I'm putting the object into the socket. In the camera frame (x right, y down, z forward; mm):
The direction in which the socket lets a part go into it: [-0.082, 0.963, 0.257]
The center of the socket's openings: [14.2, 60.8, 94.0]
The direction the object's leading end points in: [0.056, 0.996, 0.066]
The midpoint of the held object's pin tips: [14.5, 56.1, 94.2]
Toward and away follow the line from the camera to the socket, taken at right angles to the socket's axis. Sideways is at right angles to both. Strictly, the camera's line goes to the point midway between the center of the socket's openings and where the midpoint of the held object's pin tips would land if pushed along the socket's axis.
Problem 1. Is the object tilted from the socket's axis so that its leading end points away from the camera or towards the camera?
towards

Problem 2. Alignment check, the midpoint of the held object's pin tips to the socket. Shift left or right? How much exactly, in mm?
0.4 mm right

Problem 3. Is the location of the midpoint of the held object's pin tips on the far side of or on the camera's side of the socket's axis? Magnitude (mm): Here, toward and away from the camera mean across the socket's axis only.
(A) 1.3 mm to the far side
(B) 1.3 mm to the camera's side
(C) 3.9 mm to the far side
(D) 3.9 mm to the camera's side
A

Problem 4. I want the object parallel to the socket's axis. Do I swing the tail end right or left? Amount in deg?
11° right
